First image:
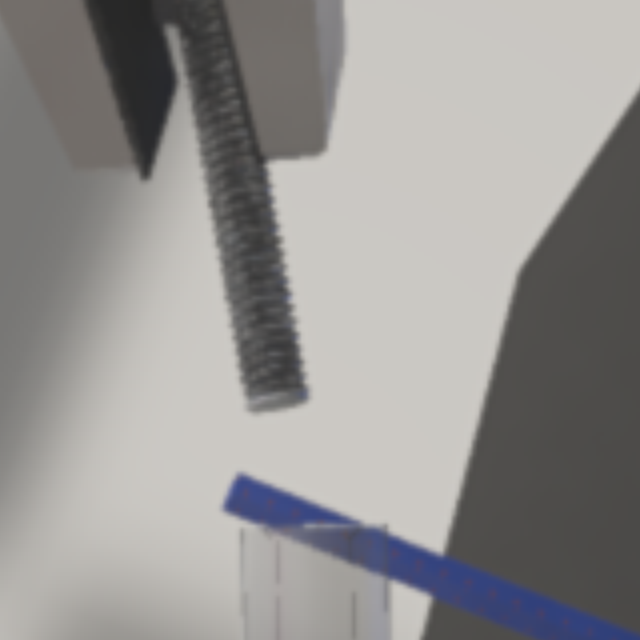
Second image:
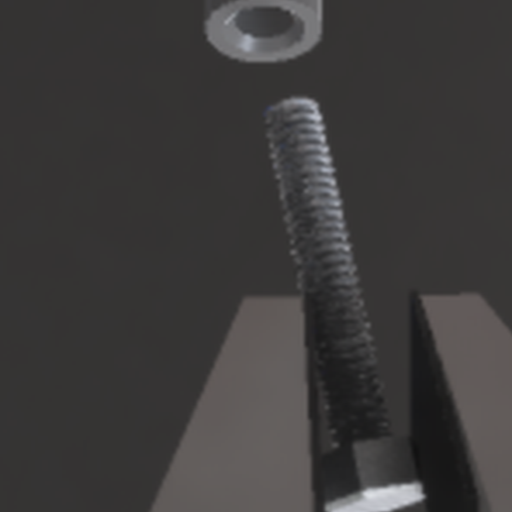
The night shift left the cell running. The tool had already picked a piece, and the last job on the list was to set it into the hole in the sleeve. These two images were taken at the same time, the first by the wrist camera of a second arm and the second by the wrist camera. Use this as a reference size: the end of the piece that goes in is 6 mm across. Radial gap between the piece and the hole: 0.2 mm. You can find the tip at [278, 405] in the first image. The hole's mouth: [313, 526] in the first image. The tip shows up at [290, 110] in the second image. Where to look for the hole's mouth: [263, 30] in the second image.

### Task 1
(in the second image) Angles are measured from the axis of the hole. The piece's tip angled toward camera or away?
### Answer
toward

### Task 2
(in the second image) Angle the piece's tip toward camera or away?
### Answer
away

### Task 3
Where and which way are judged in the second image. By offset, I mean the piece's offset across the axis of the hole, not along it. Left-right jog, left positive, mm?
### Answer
3 mm

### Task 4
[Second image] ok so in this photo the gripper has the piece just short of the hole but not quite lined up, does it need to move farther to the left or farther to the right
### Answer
farther to the left

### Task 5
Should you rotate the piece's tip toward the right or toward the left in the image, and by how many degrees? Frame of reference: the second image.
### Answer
Toward the right, 10°

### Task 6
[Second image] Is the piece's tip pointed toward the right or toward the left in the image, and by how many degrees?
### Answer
Toward the left, 10°
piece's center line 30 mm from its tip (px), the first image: [218, 70]
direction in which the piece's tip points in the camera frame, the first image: [0.17, 0.98, -0.09]
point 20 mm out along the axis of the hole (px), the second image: [265, 193]
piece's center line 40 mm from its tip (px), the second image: [373, 493]
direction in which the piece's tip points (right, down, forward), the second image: [-0.18, -0.88, 0.44]
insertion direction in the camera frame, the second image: [-0.01, -0.85, 0.52]
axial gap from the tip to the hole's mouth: 10 mm
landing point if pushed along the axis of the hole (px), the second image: [289, 28]
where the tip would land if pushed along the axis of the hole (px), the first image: [281, 526]
